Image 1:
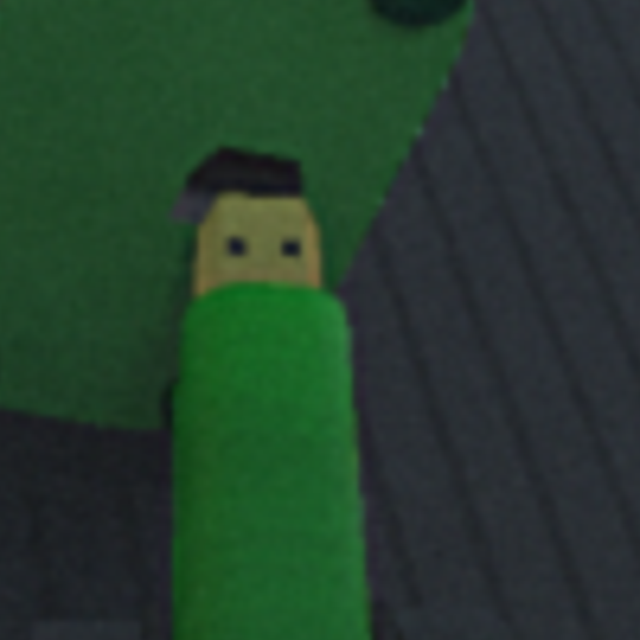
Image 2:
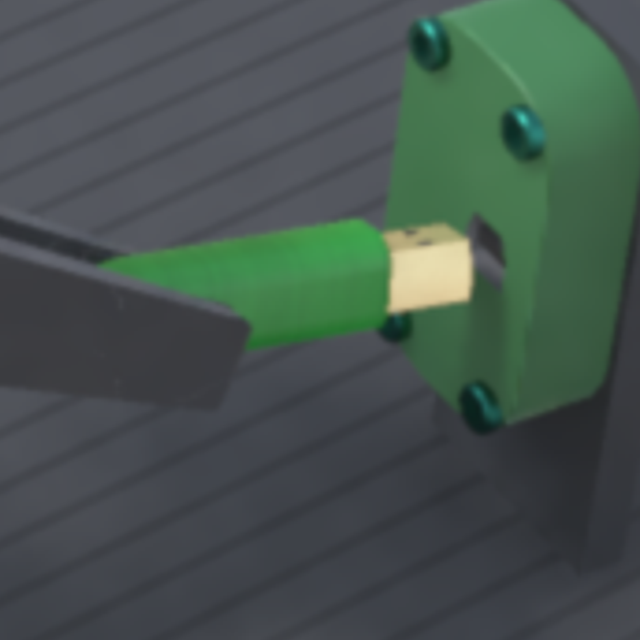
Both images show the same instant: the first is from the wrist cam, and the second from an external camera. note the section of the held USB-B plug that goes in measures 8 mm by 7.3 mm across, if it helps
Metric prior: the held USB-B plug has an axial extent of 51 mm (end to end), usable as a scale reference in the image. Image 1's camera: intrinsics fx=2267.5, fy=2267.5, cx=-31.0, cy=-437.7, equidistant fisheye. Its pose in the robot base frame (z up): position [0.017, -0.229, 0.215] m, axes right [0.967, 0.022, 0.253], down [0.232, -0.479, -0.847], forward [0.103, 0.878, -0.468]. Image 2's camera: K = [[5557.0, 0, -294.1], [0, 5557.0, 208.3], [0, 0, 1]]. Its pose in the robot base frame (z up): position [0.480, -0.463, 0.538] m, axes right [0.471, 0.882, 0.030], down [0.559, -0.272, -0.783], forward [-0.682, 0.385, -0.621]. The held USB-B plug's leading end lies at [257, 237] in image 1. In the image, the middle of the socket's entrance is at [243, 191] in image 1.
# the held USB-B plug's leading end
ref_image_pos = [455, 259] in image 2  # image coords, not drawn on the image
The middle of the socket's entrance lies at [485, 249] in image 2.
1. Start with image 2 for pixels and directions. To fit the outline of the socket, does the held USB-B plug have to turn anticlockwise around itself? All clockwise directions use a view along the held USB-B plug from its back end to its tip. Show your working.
Across its tip, its midline runs from [453, 286] to [457, 231]
Matched to the socket, that would run from [449, 282] to [461, 235]
So it's rolled about 15° anticlockwise
So: no
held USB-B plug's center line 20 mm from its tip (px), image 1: [263, 438]
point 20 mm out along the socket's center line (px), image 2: [349, 294]
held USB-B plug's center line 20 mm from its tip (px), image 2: [313, 282]
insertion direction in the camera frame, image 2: [0.88, -0.27, 0.39]
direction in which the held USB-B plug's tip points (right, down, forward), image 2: [0.91, -0.14, 0.38]
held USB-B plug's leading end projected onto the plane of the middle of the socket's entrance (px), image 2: [488, 248]
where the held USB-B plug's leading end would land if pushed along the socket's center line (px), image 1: [252, 187]
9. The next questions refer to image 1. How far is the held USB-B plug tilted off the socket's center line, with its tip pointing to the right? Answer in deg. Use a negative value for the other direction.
+3
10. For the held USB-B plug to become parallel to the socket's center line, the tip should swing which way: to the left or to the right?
left
